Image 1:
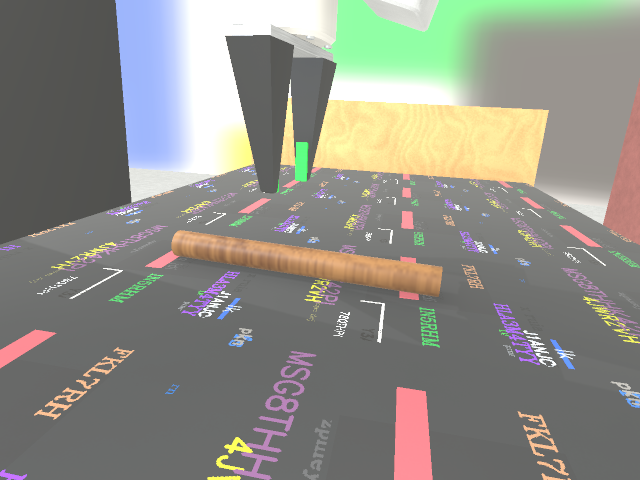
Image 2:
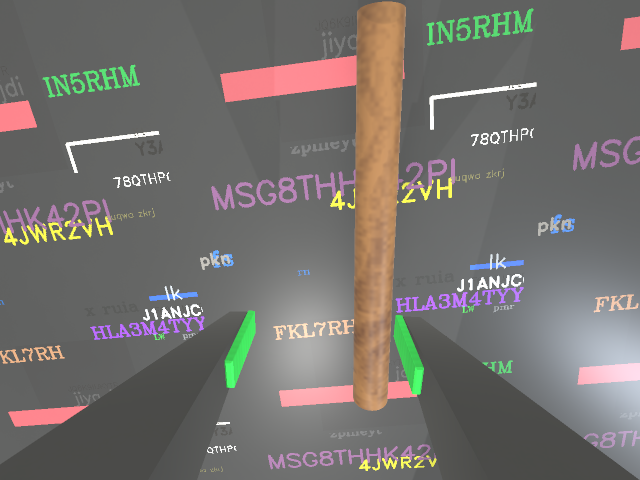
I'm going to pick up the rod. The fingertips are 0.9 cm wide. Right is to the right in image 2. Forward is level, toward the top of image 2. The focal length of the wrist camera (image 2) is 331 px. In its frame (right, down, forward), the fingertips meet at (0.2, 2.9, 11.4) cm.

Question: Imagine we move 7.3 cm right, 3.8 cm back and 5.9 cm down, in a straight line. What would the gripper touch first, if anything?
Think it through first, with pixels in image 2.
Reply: Path of the gripper's tip: (324, 323) to (460, 330)
Height above the table: 5.3 cm to -0.6 cm
After 6.1 cm, a finger hits the rod at (368, 319).
Answer: The rod
